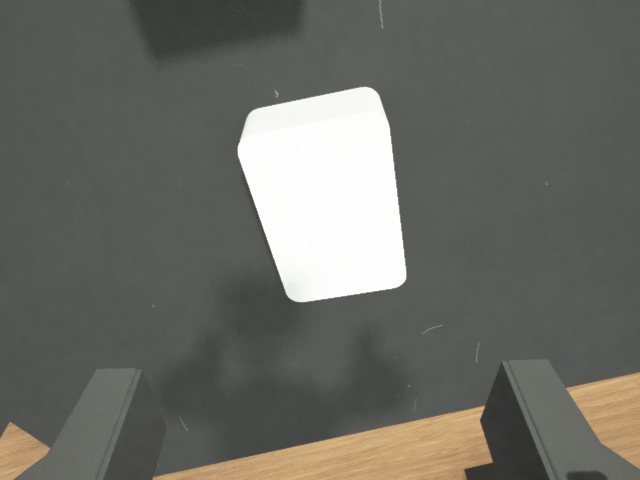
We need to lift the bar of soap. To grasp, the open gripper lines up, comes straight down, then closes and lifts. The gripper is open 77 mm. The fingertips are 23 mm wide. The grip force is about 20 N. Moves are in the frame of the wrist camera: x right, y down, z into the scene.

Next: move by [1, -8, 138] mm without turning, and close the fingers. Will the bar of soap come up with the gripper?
No.

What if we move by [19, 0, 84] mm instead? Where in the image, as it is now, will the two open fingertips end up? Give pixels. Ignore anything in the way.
[274, 327] and [458, 323]

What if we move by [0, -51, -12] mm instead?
[133, 170] and [512, 162]
